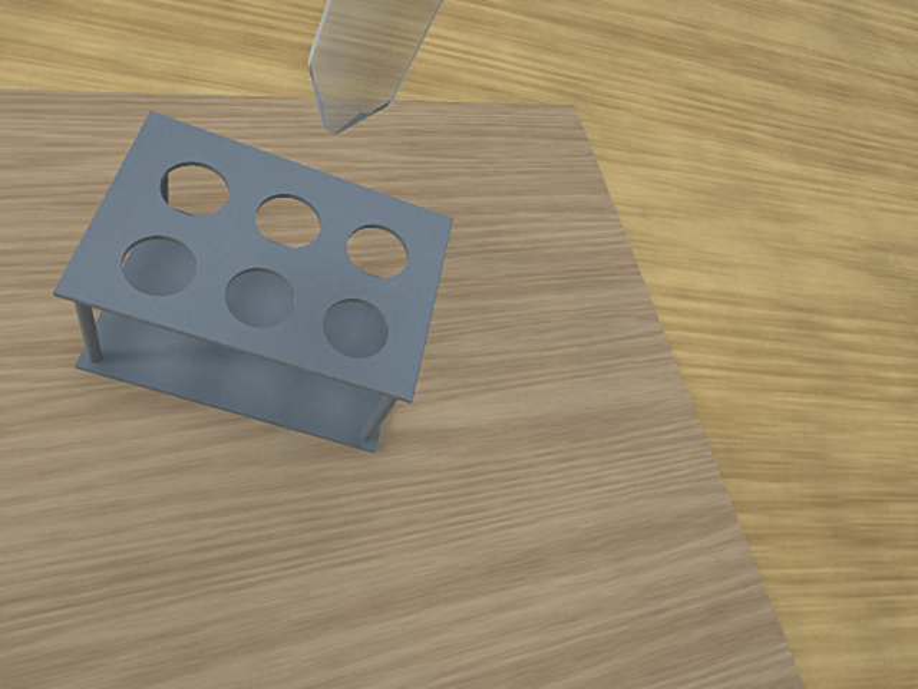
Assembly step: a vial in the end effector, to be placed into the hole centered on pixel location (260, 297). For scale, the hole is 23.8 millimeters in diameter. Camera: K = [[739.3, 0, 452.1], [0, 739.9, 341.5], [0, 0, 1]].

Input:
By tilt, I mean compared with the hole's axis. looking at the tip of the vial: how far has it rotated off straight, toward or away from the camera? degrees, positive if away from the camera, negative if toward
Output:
+2°
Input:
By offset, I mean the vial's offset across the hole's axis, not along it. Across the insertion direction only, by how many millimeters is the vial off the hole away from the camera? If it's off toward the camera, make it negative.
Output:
+14.9 mm
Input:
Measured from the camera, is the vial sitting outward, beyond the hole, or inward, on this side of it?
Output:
Outward
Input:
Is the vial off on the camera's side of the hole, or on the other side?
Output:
the other side
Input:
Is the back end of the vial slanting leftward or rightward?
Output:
It slants rightward.
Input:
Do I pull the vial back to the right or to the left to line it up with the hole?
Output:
left
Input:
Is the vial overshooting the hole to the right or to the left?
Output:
right
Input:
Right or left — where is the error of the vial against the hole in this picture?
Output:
Right
